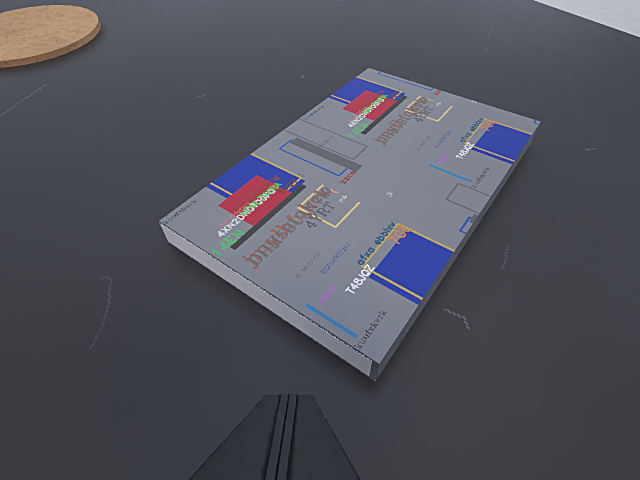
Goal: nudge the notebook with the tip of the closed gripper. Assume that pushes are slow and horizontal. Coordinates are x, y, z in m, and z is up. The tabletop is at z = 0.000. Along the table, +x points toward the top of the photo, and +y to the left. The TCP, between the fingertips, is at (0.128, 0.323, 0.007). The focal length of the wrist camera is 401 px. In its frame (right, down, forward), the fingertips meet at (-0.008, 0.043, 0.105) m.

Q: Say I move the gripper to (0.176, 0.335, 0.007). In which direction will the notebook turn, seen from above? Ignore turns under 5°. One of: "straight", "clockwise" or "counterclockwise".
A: clockwise
